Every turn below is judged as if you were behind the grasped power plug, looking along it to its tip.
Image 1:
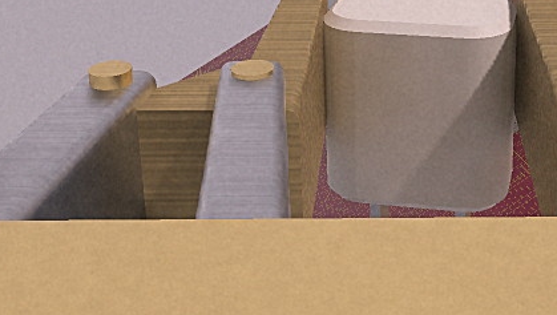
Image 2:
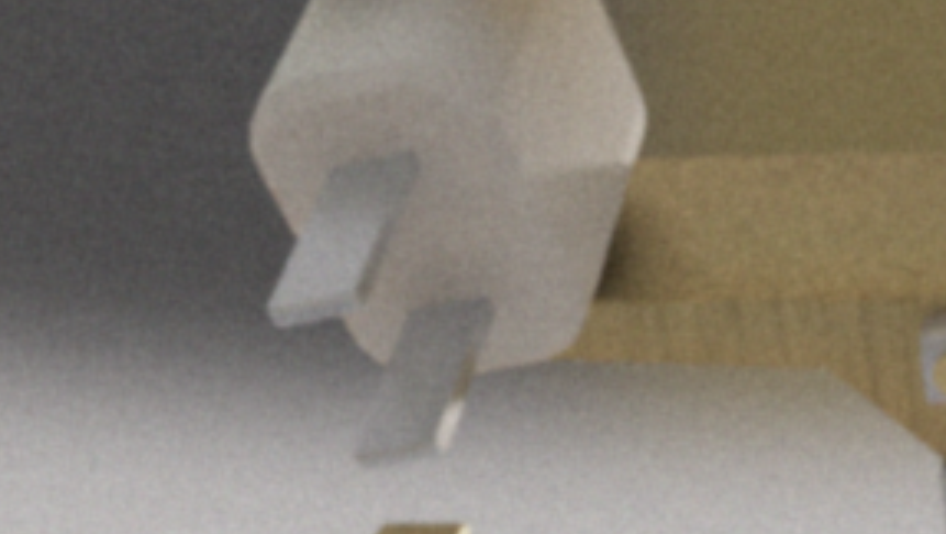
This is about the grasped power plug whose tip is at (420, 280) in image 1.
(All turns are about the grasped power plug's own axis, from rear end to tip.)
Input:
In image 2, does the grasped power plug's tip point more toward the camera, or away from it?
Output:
Toward
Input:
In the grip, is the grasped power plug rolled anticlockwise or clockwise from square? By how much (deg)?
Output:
11.0° clockwise
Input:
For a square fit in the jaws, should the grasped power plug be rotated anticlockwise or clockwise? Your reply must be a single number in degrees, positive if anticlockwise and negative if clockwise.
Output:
11.0
